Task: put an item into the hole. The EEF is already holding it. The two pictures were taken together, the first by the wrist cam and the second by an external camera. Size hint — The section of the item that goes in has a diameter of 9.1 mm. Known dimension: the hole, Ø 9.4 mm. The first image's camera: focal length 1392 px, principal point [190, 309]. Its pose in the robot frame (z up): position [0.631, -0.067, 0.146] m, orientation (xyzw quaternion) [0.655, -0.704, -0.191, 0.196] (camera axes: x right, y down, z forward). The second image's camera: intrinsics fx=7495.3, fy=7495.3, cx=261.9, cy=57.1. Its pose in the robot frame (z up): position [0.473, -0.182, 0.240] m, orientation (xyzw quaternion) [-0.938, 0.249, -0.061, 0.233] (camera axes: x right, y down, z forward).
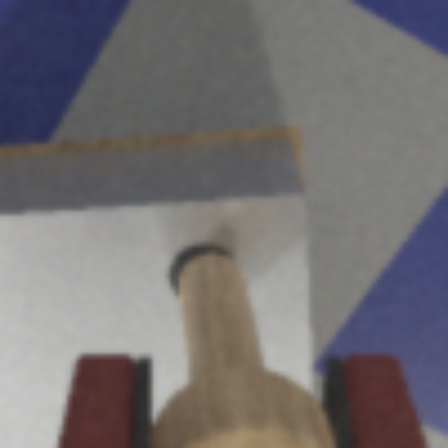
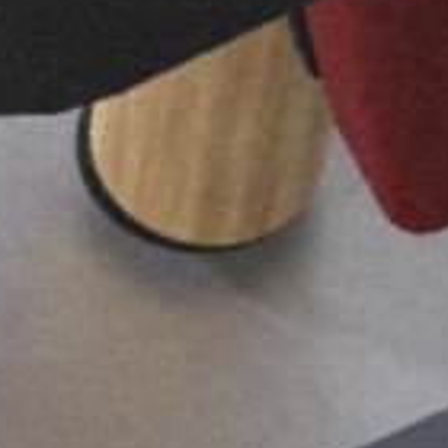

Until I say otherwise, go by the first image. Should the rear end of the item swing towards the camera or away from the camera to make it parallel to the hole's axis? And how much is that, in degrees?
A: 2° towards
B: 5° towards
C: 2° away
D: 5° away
A
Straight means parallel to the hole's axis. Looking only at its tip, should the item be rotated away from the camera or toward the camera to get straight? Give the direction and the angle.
Away from the camera, 2°
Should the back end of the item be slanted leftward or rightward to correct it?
It should be slanted leftward.
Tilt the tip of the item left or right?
Right
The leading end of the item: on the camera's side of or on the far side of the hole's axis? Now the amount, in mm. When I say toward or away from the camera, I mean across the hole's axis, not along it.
far side, 0.4 mm
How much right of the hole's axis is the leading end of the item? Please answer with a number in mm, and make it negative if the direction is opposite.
1.1
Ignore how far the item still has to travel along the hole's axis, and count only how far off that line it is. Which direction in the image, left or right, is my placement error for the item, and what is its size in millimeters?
Right, 1.1 mm
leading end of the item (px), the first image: [212, 285]
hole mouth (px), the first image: [203, 275]
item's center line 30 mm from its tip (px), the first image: [231, 397]
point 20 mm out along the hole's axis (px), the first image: [207, 340]
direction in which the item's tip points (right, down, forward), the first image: [-0.06, -0.44, 0.89]
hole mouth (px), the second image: [196, 147]
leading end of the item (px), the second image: [209, 138]
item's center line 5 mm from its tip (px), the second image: [221, 76]
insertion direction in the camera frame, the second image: [-0.11, 0.52, 0.85]
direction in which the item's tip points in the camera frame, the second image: [-0.10, 0.48, 0.87]
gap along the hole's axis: 2.6 mm
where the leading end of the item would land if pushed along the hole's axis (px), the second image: [202, 173]
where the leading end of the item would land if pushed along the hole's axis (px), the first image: [211, 277]
